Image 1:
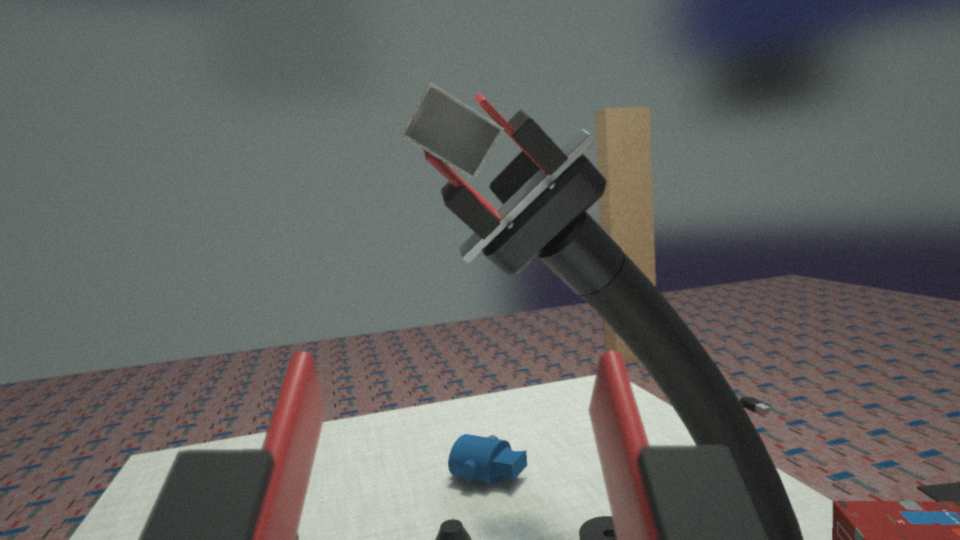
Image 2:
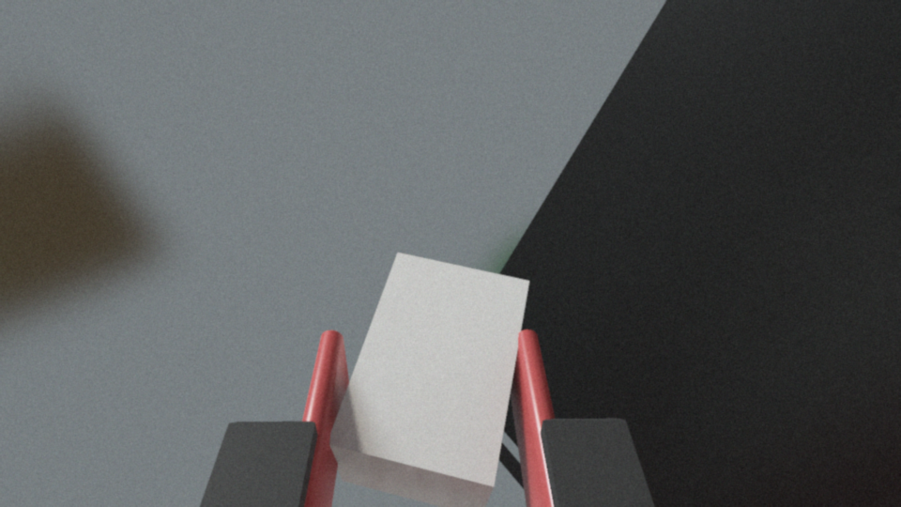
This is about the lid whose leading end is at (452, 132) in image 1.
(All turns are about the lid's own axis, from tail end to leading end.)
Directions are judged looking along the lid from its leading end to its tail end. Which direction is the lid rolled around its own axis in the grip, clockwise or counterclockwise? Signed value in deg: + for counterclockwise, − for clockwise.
14.2
